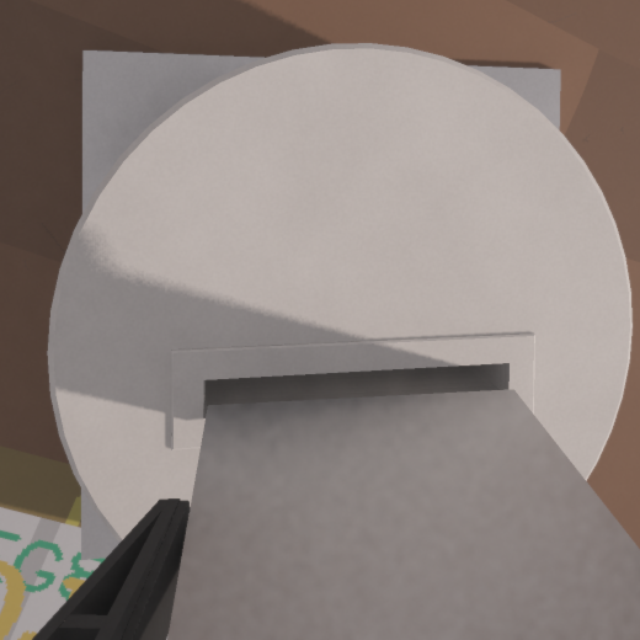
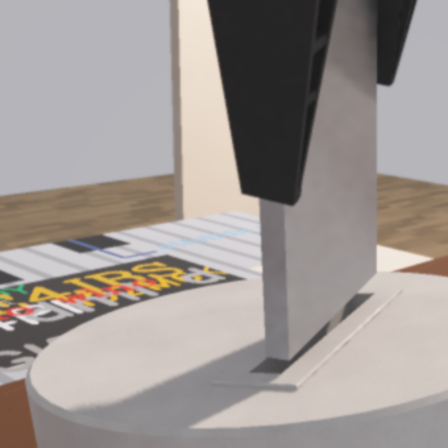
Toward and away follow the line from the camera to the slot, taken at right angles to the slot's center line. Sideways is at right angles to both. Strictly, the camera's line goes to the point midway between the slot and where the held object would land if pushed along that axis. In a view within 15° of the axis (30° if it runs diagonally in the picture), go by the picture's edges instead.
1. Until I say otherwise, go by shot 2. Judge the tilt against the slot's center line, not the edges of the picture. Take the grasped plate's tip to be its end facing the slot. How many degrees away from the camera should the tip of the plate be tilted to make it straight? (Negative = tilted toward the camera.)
-4.8°
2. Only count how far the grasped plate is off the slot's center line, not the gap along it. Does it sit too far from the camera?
No.
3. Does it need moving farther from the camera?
Yes.
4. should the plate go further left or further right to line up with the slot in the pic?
further left
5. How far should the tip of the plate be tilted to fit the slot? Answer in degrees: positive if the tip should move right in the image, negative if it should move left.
+4.0°
